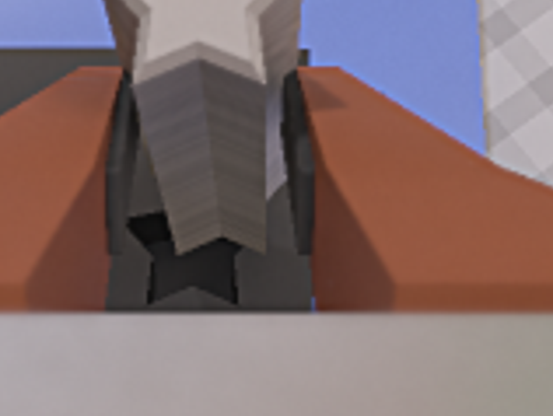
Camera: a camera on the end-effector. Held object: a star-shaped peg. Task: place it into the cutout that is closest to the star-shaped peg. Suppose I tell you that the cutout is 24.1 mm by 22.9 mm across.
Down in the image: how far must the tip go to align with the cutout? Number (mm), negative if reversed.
+4.8
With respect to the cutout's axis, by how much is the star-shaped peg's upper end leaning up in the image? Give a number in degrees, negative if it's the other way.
+1
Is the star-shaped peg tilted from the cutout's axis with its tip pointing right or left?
right
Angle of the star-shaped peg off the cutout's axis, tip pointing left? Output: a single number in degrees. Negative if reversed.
-3
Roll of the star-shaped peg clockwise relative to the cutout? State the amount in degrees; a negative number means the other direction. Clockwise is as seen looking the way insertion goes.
0
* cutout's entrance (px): (193, 243)
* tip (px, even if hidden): (221, 198)
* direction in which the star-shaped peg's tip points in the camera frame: [0.04, 0.31, 0.95]
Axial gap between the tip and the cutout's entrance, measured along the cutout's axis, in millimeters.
Can't tell exactly when looking along the axis: about 0 to 15 mm. A side view would help.
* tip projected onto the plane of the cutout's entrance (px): (220, 214)
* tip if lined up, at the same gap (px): (192, 228)
